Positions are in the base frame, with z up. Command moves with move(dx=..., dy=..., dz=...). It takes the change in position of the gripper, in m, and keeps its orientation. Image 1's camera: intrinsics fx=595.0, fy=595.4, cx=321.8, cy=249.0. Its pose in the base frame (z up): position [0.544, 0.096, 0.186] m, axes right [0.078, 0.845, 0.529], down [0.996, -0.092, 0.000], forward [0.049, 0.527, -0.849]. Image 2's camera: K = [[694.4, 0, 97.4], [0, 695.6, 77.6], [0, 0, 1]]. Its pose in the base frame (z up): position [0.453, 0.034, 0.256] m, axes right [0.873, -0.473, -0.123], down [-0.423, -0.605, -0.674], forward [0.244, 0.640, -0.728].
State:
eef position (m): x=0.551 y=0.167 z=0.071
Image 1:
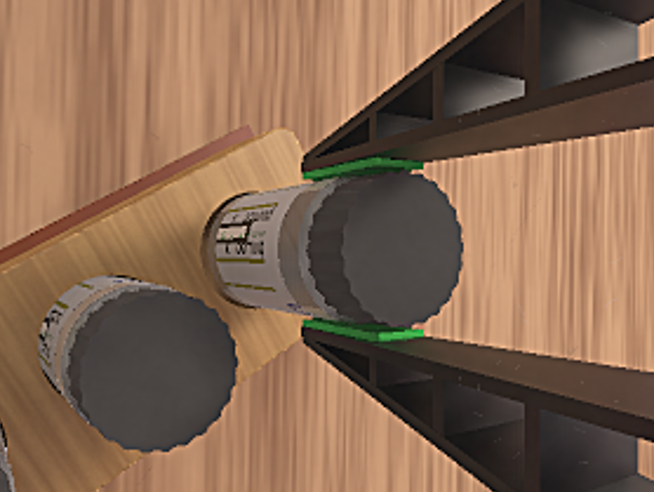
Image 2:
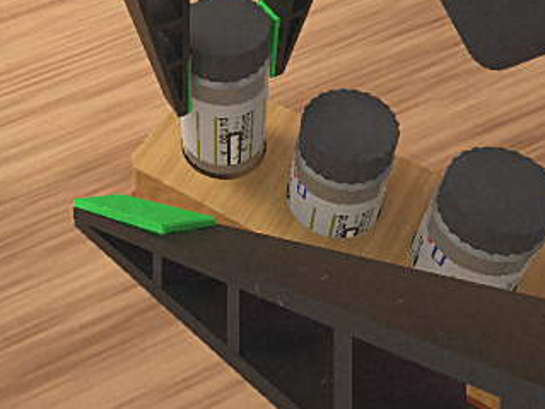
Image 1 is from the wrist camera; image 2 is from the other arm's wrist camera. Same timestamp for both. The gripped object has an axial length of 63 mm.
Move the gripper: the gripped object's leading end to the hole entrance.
move(dx=0.000, dy=0.000, dz=0.000)

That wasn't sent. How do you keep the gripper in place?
move(dx=0.000, dy=0.000, dz=0.000)
